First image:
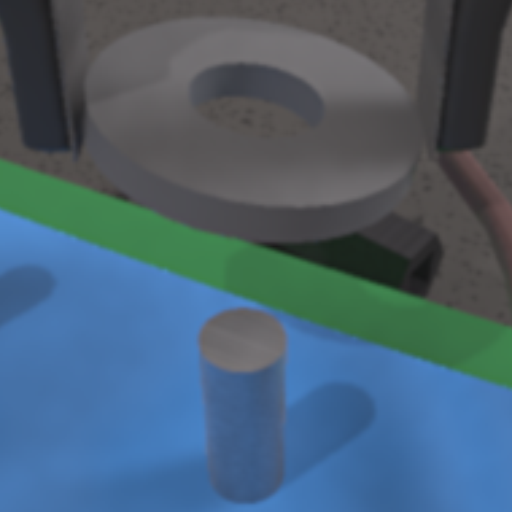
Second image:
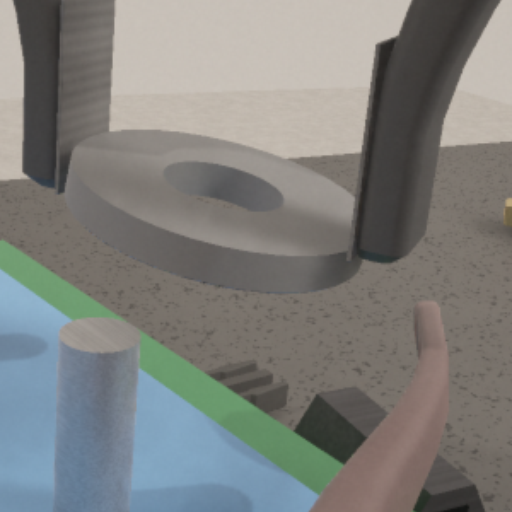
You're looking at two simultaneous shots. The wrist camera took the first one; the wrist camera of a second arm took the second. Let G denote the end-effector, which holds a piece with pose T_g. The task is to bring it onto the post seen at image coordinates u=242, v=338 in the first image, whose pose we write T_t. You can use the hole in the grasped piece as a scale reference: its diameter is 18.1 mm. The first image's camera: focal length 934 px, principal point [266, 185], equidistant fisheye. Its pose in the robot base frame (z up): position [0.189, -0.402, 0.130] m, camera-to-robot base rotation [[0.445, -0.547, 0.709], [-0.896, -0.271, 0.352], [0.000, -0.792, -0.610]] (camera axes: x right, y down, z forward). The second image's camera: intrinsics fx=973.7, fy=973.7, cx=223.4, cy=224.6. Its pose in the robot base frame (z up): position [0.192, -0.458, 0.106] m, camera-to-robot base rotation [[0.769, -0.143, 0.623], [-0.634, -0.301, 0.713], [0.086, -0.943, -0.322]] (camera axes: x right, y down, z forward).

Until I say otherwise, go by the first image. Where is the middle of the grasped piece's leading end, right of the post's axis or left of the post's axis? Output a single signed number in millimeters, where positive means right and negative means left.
1.4

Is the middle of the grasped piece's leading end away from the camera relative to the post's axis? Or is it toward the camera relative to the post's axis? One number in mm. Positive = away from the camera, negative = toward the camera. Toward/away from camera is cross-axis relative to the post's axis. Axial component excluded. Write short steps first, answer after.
The first image: leading end at [250, 133], post at [242, 338]
The second image: leading end at [215, 220], post at [100, 334]
Let g be the gap along the axis, d the offset away from the first image's camera, and s the offset to the right in the first image
s ≈ 1.4 mm
In the first image it looks 27.1 mm out along the axis: 0.68 g + 0.73 d - 0.01 s = 27.1
In the second image it looks 17.2 mm out along the axis: 0.9 g + 0.38 d - 0.2 s = 17.2
Solving: g = 6.2 mm, d = 31.4 mm
Answer: 31.4

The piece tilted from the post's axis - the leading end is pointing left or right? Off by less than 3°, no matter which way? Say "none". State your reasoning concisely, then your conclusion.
Leading end at [250, 133]
10 mm back along its center line: [262, 69]
If it were straight, that would be at [249, 68]
The difference has a component of 12.6 px right
At about 7.87 px/mm, that's 12.6 / 7.87 = 1.6 mm
Its top leans asin(1.6 / 10) = 9° that way, so its leading end points left
Answer: left
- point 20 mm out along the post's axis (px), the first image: [238, 198]
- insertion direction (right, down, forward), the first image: [0.00, 0.79, 0.61]
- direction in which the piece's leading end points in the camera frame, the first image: [-0.16, 0.79, 0.59]
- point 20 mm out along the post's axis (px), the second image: [107, 176]
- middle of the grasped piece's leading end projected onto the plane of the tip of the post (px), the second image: [211, 259]
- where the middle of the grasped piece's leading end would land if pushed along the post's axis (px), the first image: [250, 171]

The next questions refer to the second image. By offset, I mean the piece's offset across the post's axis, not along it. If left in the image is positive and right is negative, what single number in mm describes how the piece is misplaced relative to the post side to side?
-14.2 mm

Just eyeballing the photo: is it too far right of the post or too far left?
It's too far right.

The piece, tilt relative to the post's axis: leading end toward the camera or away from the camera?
away
